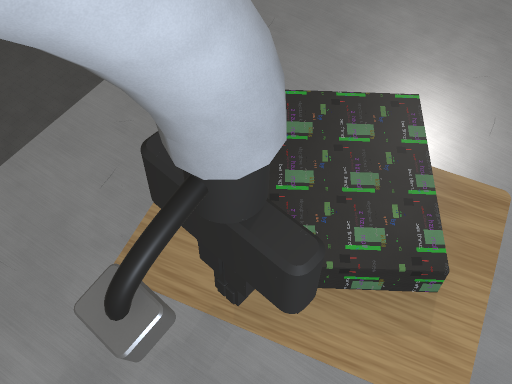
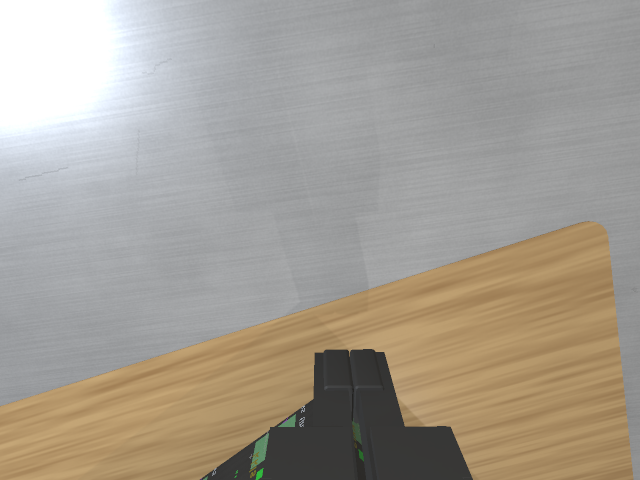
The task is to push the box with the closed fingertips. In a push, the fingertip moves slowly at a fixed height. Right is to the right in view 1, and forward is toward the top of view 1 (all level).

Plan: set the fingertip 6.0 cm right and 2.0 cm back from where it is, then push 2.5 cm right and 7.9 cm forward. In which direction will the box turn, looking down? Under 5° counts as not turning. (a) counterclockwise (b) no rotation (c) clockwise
b
